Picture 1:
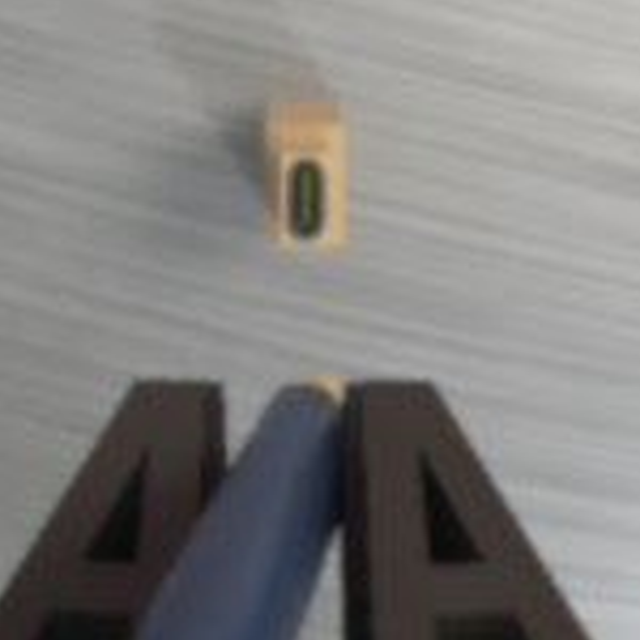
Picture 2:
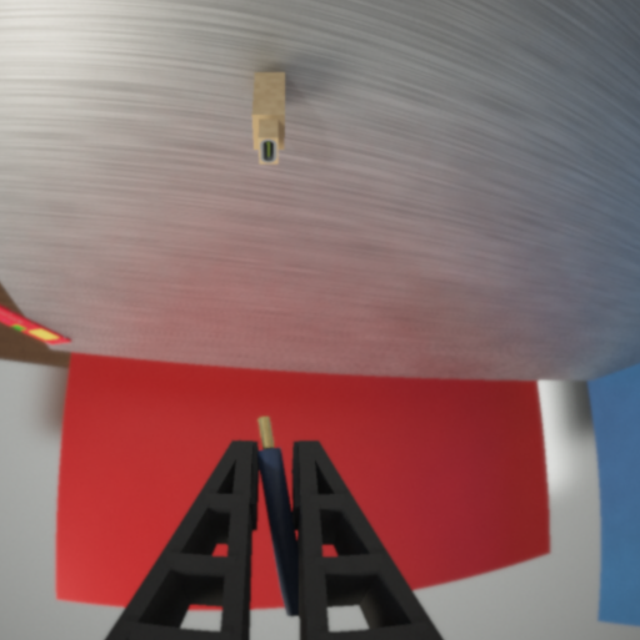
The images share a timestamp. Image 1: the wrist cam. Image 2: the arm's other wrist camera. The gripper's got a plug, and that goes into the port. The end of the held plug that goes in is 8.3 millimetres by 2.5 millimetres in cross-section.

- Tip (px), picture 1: [320, 424]
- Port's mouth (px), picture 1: [305, 199]
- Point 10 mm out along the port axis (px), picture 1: [306, 217]
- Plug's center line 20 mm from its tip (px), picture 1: [270, 537]
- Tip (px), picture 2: [264, 419]
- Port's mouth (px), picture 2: [268, 151]
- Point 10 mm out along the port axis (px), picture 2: [267, 176]
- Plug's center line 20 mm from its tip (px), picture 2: [278, 507]
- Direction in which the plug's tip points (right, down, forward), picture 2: [-0.16, -0.92, 0.36]
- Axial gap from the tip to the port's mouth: 77.0 mm
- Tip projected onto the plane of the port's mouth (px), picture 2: [268, 150]
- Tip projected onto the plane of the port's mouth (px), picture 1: [306, 201]

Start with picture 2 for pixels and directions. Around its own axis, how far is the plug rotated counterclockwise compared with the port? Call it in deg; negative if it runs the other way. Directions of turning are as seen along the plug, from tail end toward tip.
0

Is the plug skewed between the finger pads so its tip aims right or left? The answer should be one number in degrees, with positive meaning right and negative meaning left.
-10

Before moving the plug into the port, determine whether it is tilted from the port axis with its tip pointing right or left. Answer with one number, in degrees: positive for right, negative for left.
-10
